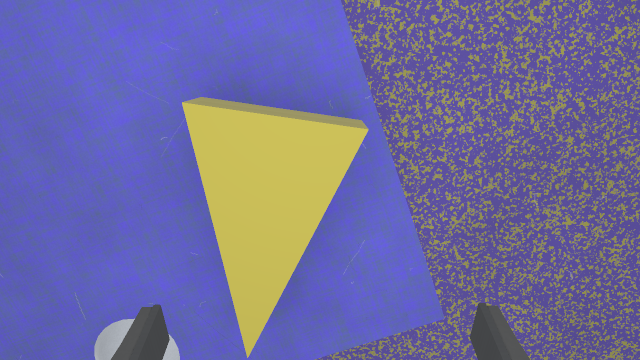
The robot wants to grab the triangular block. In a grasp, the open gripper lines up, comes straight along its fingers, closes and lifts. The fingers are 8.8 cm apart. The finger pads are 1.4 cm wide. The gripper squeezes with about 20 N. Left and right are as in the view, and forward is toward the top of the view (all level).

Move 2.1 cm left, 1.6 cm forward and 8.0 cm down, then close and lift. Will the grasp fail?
No.

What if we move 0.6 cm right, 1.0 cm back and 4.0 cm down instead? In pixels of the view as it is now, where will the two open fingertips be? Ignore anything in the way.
(220, 284) and (450, 282)

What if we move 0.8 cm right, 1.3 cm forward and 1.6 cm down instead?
(206, 254) and (486, 252)
